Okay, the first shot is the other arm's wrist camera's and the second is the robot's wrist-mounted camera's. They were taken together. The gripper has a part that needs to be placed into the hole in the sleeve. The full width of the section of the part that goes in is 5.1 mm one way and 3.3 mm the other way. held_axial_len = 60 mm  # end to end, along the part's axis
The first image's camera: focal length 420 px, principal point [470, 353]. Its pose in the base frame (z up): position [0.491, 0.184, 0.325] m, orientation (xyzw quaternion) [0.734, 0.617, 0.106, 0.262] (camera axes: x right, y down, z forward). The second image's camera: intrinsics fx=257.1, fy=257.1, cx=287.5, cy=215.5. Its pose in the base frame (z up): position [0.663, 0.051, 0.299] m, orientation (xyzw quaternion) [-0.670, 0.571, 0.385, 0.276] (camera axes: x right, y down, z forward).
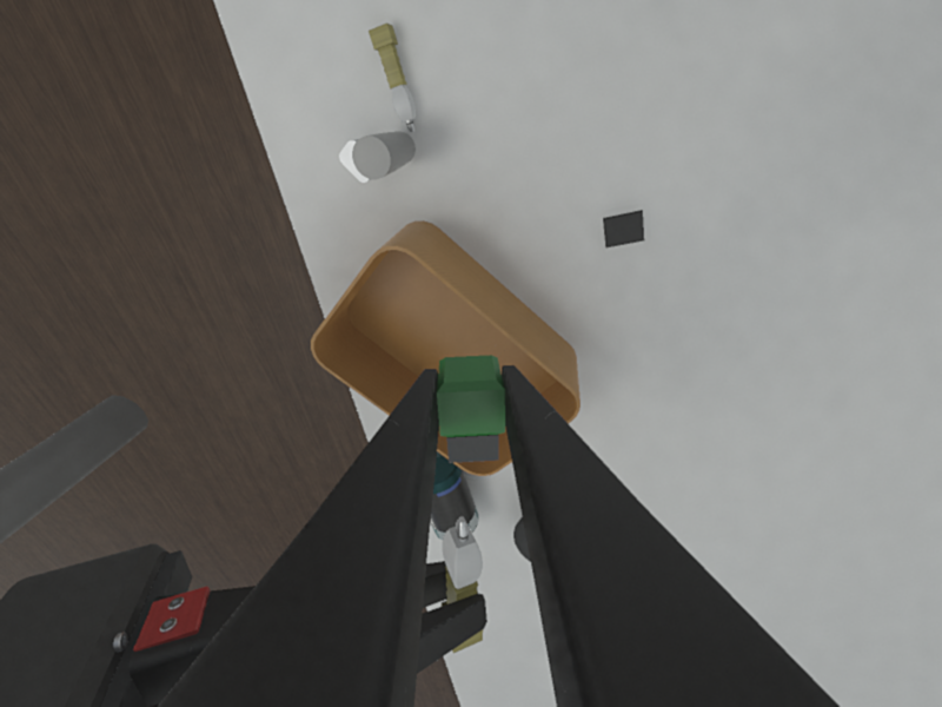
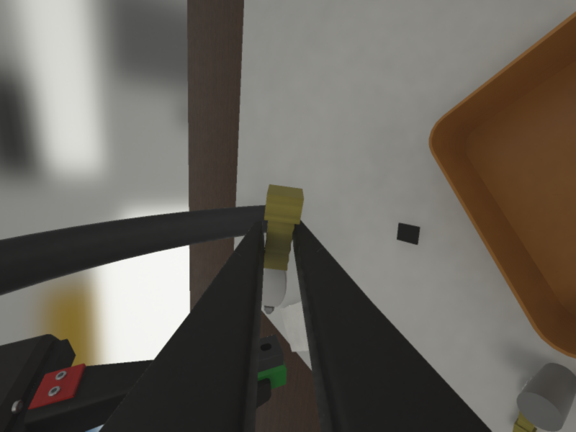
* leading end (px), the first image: [462, 519]
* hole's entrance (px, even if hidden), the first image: [472, 445]
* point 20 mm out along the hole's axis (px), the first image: [475, 500]
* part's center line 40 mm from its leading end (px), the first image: [461, 597]
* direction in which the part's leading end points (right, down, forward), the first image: [0.01, -0.87, -0.49]
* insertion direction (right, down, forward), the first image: [-0.04, -0.91, -0.41]
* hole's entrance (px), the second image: [266, 347]
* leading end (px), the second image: [268, 313]
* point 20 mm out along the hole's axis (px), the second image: [266, 317]
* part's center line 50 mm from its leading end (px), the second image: [282, 215]
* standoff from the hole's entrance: 2.70 cm
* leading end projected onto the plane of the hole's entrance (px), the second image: [267, 354]
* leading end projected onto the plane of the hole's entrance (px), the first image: [457, 446]

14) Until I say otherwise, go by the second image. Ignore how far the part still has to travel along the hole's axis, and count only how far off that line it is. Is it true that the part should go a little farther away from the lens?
Yes

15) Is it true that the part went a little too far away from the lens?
No

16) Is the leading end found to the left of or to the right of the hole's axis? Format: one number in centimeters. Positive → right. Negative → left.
0.09

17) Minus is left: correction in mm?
-0.9 mm

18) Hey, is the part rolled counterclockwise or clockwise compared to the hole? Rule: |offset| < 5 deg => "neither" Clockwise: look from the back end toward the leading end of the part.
clockwise

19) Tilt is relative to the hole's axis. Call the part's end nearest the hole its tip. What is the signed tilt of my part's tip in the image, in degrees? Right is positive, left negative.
-6°

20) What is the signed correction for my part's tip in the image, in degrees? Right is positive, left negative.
6°

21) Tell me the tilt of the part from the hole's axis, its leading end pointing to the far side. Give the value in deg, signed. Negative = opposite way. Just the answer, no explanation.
1

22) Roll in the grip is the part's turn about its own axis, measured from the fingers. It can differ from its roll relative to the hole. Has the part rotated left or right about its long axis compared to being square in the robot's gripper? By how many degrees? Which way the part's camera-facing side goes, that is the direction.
left, 3 deg
